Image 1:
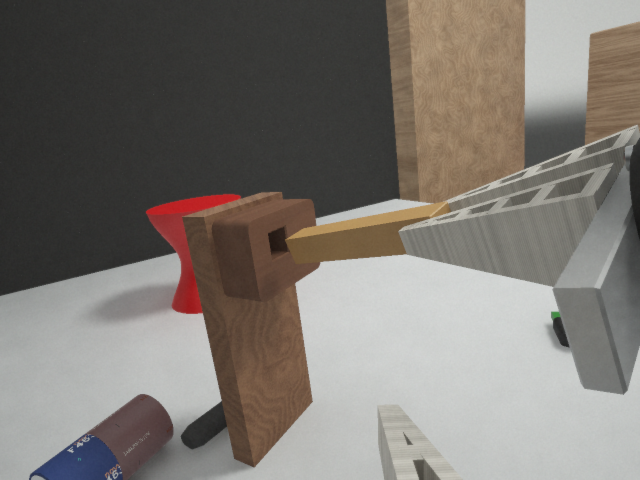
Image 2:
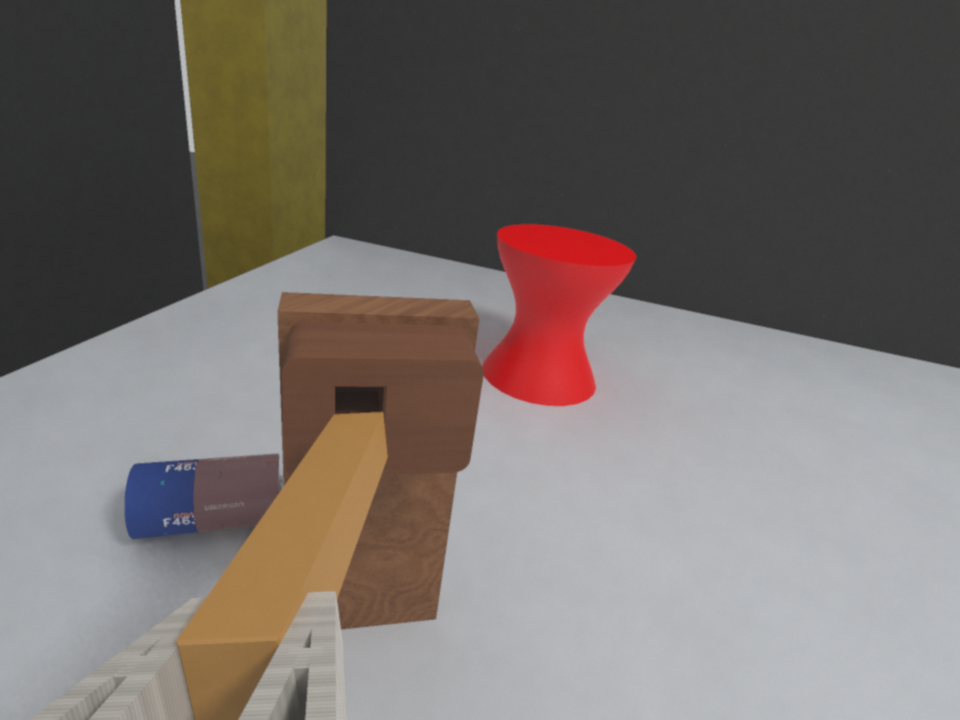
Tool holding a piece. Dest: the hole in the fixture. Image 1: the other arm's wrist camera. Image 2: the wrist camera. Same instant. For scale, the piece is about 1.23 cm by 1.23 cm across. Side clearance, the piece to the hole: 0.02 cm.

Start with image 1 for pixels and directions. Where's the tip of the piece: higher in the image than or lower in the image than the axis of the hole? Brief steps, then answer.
Tip at (299, 246), hole at (279, 243)
Gap along the axis ≈ 11.2 mm
Pushed straight in, it lands at (279, 245)
Its miss has a component of 1.8 px down in the image
Scale that way ≈ 2.11 px/mm
Offset = 1.8 / 2.11 = 0.9 mm
Answer: Lower

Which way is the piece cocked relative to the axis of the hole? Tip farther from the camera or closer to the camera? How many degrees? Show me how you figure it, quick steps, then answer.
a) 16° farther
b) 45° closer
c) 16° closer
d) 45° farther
If it were straight, the piece would be seen about 55° from end-on
It's seen about 39° from end-on
Its tail end leans 55 - 39 = 16° closer to the camera, so its tip points farther from the camera
Answer: a

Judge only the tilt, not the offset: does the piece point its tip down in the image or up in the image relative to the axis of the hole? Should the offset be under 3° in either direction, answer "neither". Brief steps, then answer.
Tip at (299, 246)
50 mm back along its center line: (382, 234)
If it were straight, that would be at (402, 251)
The difference has a component of 15.9 px up in the image
At about 2.61 px/mm, that's 15.9 / 2.61 = 6.1 mm
Its tail end leans asin(6.1 / 50) = 7° that way, so its tip points down in the image
Answer: Down

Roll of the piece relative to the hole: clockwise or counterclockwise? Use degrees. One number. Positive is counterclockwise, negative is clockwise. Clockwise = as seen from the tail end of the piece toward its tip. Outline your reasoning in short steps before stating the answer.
Across its tip, its midline runs from (293, 234) to (304, 257)
Matched to the hole, that would run from (295, 233) to (303, 258)
So it's rolled about 9° counterclockwise
Answer: 9
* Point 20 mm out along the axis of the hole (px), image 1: (314, 245)
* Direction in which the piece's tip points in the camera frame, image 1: [-0.66, 0.10, 0.75]
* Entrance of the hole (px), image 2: (359, 408)
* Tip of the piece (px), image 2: (361, 435)
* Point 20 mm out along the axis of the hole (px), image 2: (361, 453)
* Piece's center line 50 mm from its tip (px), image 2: (301, 553)
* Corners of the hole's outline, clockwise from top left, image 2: (335, 388), (384, 388), (381, 427), (334, 428)
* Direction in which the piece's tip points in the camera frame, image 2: [-0.01, -0.26, 0.97]
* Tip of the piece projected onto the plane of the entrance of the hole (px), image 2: (359, 411)

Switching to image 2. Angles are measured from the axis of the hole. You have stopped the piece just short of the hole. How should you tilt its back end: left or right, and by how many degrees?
Right, 13°

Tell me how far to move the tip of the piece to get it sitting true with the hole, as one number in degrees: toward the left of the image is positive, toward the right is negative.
13°
